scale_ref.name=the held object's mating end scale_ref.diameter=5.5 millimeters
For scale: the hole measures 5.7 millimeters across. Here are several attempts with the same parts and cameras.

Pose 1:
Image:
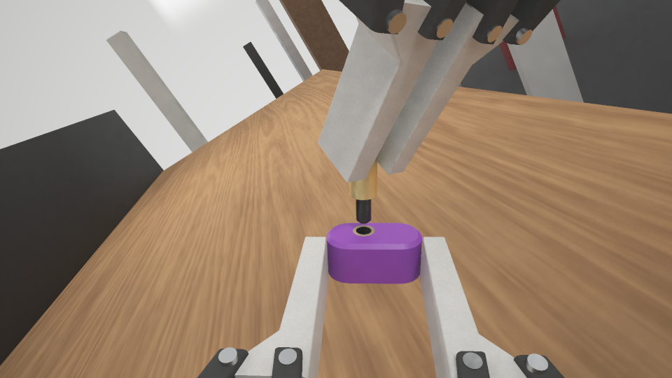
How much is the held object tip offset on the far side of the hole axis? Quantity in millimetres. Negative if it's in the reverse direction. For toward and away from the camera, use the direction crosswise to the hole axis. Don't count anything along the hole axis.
0.0
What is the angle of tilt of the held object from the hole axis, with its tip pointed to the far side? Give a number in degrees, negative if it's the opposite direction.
1
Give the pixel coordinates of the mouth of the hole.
(363, 230)
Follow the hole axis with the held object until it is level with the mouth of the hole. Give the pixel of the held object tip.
(363, 230)
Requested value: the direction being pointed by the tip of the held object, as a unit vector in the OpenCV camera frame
[0.04, 0.90, 0.42]

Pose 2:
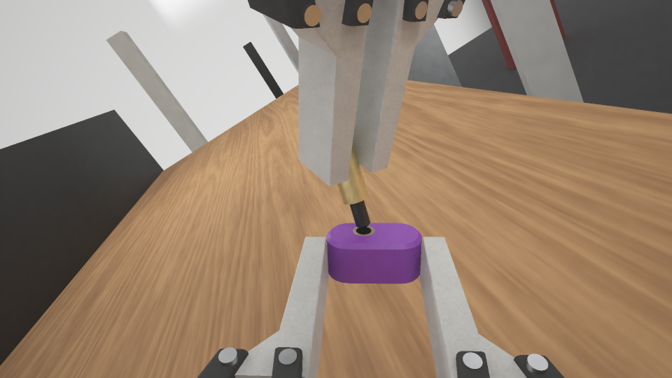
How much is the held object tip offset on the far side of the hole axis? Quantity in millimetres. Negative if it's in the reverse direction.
0.1
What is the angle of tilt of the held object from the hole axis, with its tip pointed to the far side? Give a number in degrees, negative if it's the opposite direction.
-6
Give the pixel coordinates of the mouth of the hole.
(363, 230)
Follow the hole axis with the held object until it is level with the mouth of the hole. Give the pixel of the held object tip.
(363, 230)
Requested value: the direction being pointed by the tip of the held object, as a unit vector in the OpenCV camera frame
[0.29, 0.91, 0.28]

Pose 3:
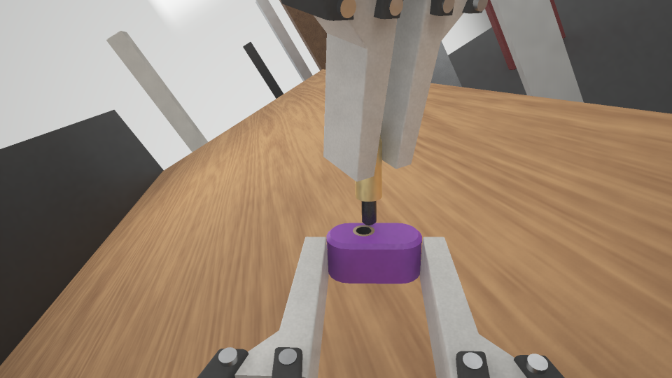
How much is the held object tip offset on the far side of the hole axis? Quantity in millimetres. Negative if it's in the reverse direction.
3.3
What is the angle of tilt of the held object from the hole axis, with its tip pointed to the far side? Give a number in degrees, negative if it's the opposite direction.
-1
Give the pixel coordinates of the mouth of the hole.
(363, 230)
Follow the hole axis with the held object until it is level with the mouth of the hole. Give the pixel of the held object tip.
(369, 226)
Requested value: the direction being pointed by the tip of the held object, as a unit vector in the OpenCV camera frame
[0.05, 0.92, 0.39]

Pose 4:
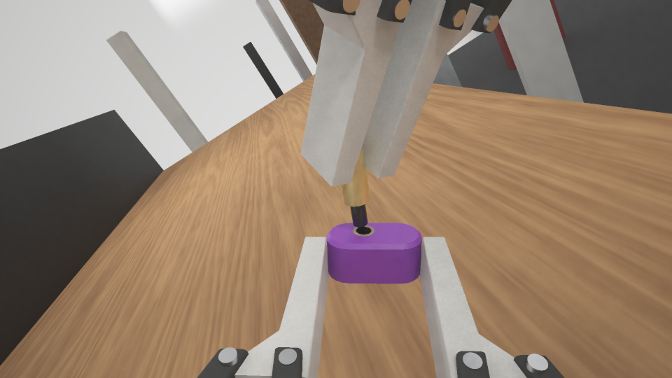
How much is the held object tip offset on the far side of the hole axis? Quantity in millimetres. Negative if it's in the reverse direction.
-0.3
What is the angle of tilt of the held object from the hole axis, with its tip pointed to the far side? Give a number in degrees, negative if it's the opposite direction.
5
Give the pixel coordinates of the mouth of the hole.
(363, 230)
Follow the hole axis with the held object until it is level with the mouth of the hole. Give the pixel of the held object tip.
(360, 231)
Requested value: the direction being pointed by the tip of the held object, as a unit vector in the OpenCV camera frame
[0.16, 0.86, 0.48]
